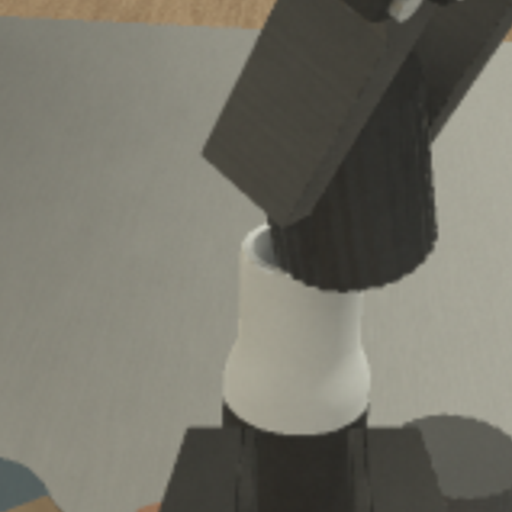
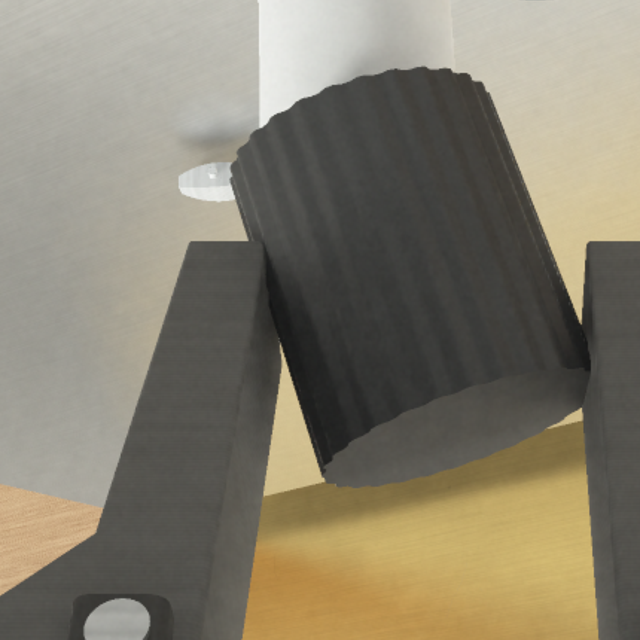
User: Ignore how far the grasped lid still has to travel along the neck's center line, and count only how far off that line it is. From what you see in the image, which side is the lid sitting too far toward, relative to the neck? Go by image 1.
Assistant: The right
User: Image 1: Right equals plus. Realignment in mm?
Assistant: -8.5 mm
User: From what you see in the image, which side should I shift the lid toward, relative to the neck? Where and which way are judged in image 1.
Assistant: The left
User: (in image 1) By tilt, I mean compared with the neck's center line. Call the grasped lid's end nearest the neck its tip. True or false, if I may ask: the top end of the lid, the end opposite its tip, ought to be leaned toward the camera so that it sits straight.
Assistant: False
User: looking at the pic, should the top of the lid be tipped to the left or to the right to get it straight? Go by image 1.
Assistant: right
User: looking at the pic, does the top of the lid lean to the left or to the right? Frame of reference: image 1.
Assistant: left
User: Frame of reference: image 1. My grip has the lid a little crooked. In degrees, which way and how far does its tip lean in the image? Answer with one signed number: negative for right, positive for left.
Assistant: -9.5°
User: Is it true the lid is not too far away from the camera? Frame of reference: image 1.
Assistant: Yes
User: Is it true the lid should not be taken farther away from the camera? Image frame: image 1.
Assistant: No
